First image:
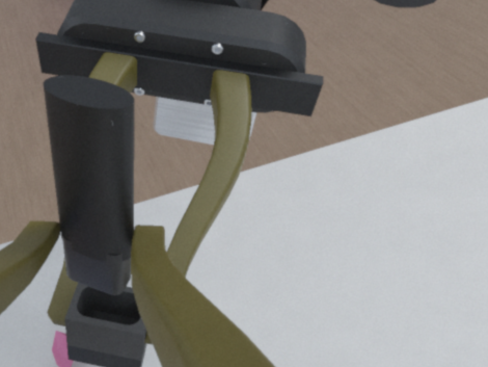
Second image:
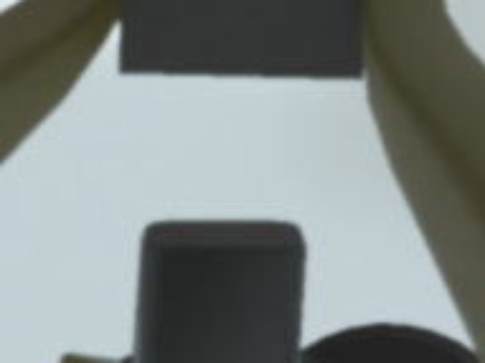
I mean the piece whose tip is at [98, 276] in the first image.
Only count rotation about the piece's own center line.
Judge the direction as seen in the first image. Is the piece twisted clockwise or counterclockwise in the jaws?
clockwise
